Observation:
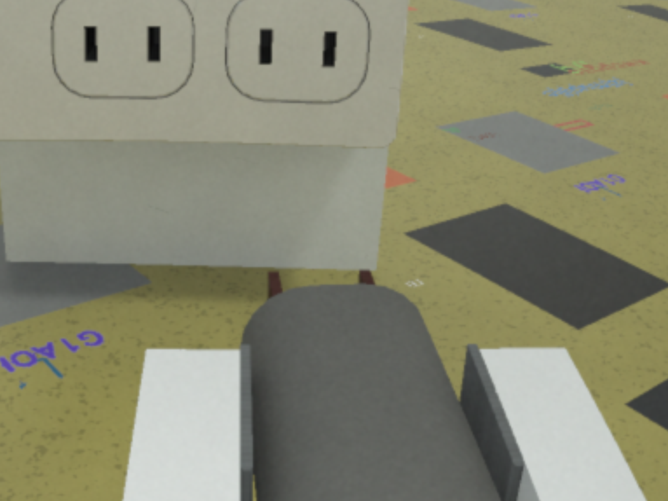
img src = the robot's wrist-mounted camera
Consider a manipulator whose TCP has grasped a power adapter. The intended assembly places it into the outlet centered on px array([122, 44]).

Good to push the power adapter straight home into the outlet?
No. Tilt the power adapter's tail end 3.3° to the left, pivoting on its leading end. Move the power adapter 36 mm to the left and 14 mm toward the viewer. Then slide it straight in.
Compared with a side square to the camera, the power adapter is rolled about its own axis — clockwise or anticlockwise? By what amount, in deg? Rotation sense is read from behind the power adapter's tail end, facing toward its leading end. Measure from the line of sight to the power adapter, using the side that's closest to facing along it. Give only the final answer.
Clockwise, 15.9°
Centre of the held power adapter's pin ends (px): (317, 289)
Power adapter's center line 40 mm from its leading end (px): (366, 468)
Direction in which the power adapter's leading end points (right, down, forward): [-0.06, -0.49, 0.87]
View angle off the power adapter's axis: 29.1°
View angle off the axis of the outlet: 15.2°
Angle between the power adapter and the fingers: 3.4°
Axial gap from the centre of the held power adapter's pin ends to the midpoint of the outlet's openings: 71 mm
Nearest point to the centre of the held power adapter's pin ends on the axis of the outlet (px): (64, 172)
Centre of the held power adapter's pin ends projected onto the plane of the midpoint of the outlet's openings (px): (292, 126)
